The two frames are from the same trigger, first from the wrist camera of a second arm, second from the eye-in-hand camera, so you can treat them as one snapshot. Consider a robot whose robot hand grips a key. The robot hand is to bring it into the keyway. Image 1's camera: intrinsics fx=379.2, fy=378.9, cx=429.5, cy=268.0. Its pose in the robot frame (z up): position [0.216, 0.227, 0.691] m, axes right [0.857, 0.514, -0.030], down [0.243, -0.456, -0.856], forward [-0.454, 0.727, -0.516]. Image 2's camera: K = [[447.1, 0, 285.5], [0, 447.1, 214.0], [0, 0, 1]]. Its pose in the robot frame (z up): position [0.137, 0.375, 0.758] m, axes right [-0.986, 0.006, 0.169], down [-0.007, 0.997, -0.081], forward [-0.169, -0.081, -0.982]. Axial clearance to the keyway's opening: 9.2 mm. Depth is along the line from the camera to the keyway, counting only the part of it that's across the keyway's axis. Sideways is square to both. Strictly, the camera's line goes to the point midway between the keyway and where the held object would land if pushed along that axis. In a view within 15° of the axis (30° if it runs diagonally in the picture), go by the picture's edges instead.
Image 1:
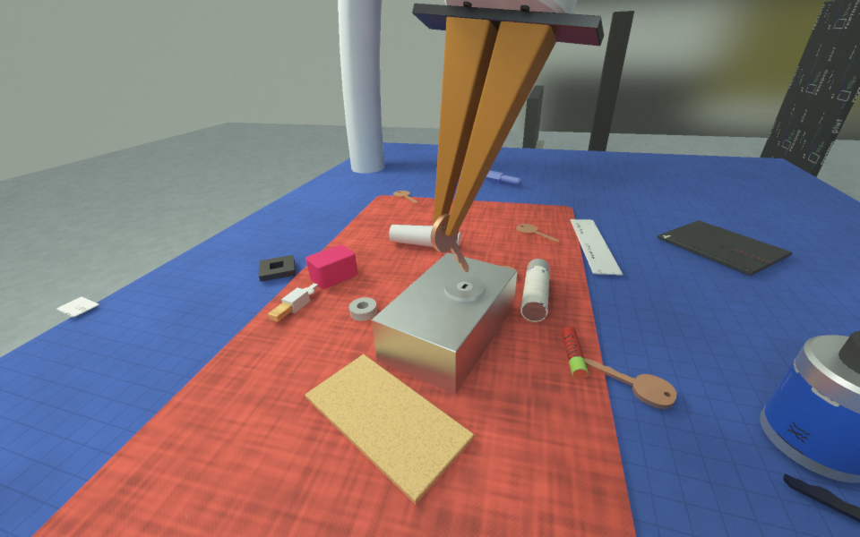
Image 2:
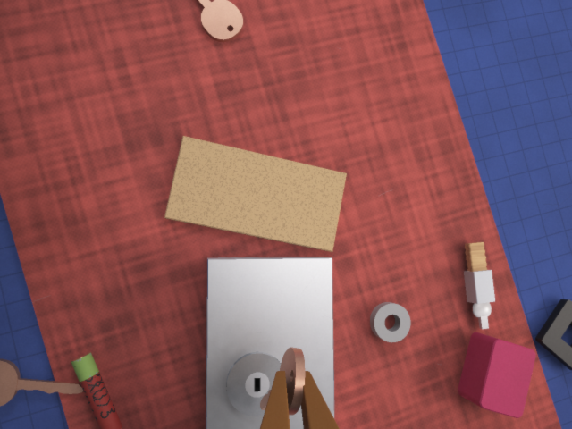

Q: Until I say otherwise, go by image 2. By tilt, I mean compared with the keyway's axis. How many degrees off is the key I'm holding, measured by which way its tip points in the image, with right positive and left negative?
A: -17°

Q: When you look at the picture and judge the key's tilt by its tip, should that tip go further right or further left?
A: The tip should go further right.

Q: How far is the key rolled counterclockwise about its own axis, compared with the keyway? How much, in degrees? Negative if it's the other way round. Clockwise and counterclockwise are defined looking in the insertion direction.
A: -9

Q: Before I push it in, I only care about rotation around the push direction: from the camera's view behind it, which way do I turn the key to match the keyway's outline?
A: Counterclockwise

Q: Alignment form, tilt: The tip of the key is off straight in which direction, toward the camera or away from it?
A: The tip is off straight by 25° away from the camera.

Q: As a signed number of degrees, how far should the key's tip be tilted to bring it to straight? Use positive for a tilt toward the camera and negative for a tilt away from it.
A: +25°

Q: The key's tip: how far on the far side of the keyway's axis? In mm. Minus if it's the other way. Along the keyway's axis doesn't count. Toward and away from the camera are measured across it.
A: 6.7

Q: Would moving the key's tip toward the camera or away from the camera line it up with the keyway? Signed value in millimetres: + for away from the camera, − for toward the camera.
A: -6.7
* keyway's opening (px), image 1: (464, 286)
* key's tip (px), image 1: (466, 271)
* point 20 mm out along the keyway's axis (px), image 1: (465, 263)
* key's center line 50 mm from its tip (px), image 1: (442, 228)
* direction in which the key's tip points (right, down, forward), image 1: [0.39, 0.56, 0.73]
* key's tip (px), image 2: (262, 404)
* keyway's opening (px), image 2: (257, 384)
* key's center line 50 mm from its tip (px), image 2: (294, 377)
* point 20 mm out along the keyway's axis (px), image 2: (262, 397)
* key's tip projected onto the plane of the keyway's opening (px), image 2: (260, 398)
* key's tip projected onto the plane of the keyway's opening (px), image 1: (466, 281)

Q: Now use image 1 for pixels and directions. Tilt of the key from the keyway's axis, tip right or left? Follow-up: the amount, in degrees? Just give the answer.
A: right, 19°

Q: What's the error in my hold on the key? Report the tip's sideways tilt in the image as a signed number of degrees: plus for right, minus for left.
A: 19°

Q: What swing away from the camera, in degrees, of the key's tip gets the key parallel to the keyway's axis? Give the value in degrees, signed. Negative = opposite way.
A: -23

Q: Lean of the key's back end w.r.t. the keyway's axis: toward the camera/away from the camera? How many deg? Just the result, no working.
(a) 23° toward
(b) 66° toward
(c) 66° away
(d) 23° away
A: a
